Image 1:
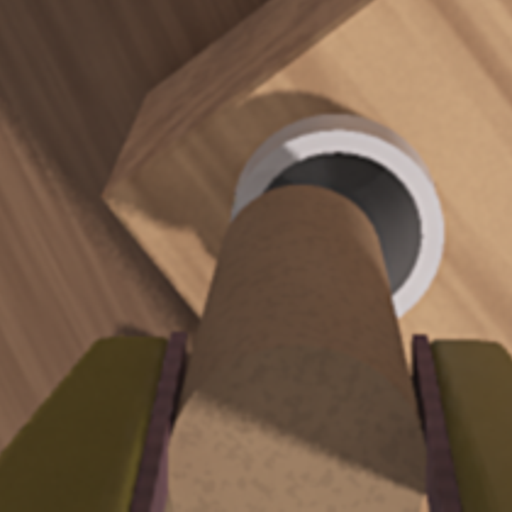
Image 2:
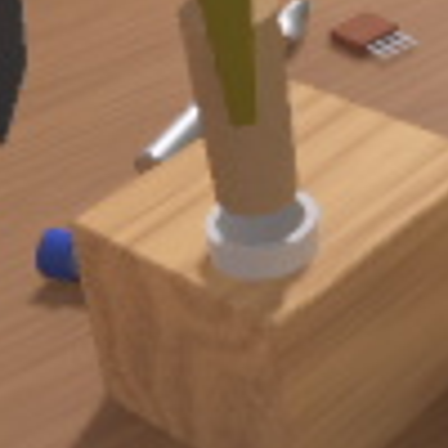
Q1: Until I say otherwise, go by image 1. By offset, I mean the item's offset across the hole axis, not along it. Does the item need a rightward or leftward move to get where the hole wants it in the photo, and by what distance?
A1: Rightward, 3.8 mm

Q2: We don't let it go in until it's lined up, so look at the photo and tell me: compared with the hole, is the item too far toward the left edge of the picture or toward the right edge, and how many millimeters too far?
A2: Toward the left edge, 3.8 mm
